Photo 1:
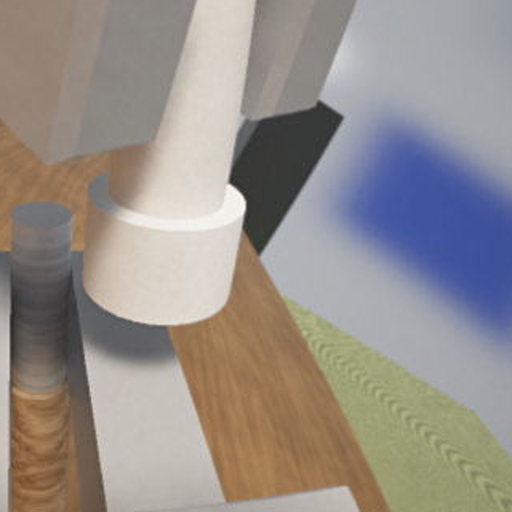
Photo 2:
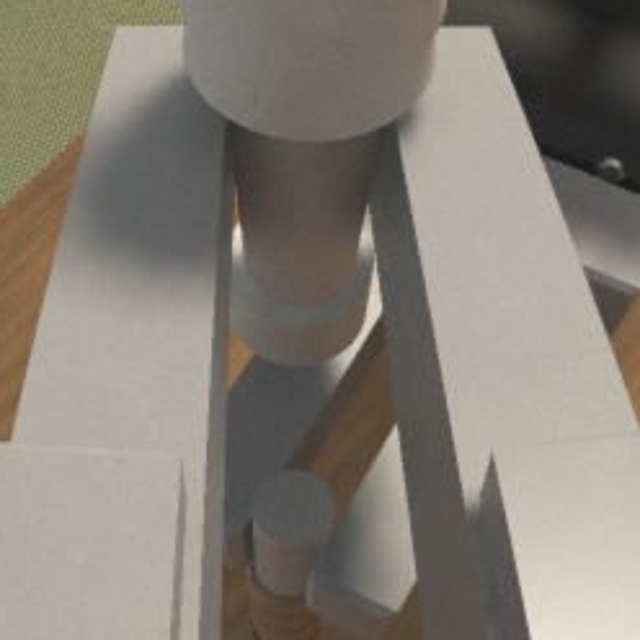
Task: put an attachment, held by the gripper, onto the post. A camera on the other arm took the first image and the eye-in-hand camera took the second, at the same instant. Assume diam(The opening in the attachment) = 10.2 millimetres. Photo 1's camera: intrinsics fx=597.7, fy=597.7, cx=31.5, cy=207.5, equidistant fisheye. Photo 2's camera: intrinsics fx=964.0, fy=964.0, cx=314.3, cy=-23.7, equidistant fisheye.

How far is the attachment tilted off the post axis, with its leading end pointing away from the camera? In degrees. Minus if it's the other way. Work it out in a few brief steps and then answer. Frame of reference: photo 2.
Leading end at [297, 305]
50 mm back along its center line: [309, 41]
If it were straight, that would be at [309, 41]
The difference has a component of 0.0 px away from the camera
At about 7.88 px/mm, that's 0.0 / 7.88 = 0.0 mm
Its rear end leans asin(0.0 / 50) = 0° that way
Answer: 0
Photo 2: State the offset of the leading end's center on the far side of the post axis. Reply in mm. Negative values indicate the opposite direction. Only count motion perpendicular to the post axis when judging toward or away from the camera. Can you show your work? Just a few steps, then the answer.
Photo 2: leading end at [297, 305], post at [293, 506]
Photo 1: leading end at [155, 283], post at [41, 214]
Let g be the gap along the axis, d the offset away from photo 2's camera, and s the offset to the right in photo 2
s ≈ -0.8 mm
In photo 2 it looks 26.7 mm out along the axis: 0.28 g + 0.96 d + 0.01 s = 26.7
In photo 1 it looks -8.3 mm out along the axis: 0.9 g - 0.38 d - 0.21 s = -8.3
Solving: g = 2.1 mm, d = 27.2 mm
Answer: 27.2
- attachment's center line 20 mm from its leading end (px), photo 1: [173, 126]
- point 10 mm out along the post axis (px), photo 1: [42, 154]
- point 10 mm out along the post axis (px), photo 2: [294, 482]
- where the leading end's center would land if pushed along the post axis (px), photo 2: [296, 312]
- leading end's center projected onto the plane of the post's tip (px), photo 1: [154, 296]
